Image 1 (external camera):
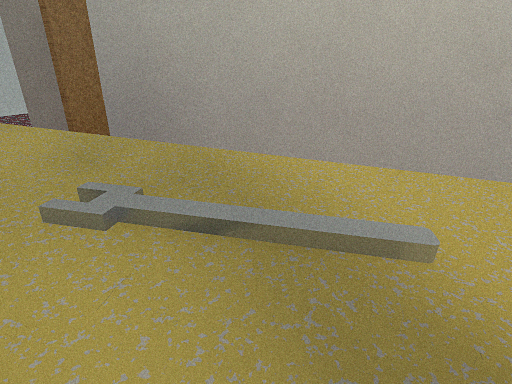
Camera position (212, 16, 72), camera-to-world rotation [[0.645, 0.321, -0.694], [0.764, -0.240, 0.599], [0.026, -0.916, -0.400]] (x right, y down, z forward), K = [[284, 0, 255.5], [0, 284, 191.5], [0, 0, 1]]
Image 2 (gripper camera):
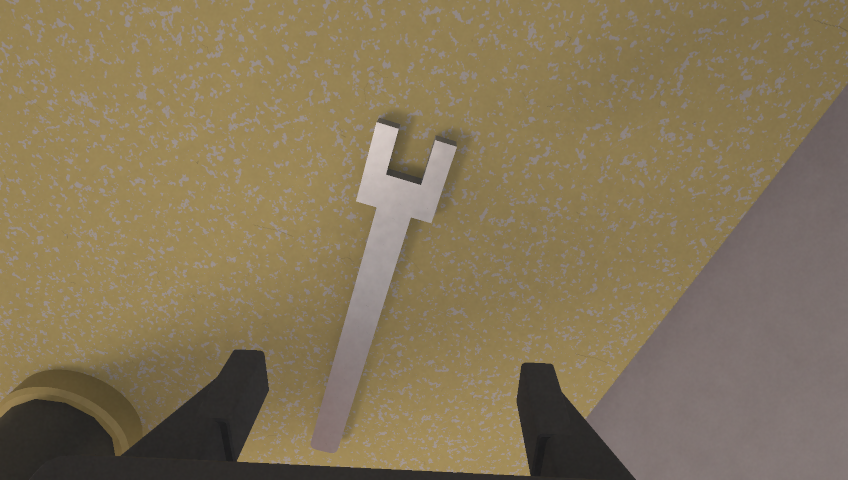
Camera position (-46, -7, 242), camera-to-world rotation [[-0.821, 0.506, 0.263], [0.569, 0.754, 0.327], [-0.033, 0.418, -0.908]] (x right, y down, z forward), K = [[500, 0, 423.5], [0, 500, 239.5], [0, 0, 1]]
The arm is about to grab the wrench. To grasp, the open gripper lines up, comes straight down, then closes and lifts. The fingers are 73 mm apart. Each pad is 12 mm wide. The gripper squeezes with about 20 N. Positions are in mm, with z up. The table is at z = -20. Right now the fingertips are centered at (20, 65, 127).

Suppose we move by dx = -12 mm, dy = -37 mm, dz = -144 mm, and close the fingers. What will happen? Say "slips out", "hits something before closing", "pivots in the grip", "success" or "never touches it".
pivots in the grip
